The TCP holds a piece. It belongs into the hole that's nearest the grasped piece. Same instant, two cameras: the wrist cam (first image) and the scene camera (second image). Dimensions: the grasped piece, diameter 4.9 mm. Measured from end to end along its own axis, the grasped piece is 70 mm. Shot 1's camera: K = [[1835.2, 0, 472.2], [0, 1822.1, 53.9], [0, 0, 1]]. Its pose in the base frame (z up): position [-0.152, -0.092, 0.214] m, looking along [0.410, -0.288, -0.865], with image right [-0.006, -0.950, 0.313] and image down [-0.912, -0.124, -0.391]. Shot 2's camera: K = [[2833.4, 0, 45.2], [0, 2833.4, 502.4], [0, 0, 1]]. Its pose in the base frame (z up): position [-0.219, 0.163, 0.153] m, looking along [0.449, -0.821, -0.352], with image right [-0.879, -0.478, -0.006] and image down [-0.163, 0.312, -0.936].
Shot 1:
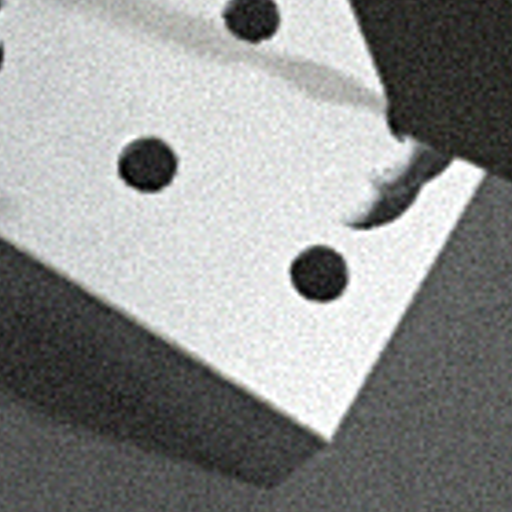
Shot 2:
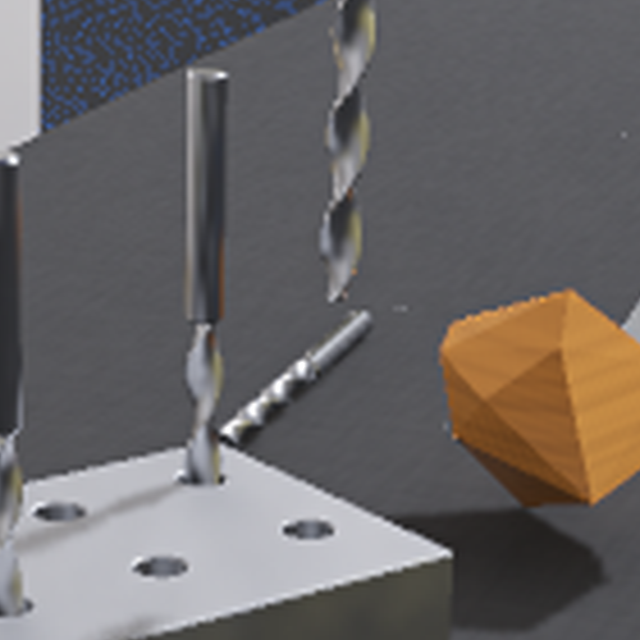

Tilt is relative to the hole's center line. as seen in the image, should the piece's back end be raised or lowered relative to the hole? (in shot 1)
it should be raised.
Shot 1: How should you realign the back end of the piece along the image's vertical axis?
Tilt it up
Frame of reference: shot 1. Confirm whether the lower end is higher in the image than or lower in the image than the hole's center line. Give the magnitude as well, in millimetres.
lower, 4.4 mm
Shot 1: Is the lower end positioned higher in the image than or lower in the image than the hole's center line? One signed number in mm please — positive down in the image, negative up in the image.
4.4
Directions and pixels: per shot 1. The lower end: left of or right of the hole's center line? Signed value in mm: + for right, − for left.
-3.4
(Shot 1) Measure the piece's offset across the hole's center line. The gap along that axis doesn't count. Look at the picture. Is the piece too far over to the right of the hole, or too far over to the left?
left
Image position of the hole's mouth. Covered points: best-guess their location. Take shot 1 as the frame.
(320, 272)
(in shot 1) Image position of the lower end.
(364, 218)
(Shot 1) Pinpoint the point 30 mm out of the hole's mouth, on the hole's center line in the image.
(397, 182)
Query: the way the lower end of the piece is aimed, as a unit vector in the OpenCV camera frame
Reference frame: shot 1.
[-0.30, 0.36, 0.88]
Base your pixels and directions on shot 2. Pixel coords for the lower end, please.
(337, 296)
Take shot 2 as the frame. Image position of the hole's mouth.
(307, 528)
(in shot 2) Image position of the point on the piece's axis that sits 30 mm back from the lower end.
(352, 43)
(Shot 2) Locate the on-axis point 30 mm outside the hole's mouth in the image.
(314, 293)
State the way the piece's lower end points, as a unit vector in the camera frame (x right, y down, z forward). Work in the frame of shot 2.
[-0.02, 0.92, 0.38]
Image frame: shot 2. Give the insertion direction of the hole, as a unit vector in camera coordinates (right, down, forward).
[0.01, 0.94, 0.35]
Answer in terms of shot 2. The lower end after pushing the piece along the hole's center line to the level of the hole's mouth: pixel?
(329, 544)
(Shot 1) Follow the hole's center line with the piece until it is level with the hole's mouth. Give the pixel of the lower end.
(287, 309)
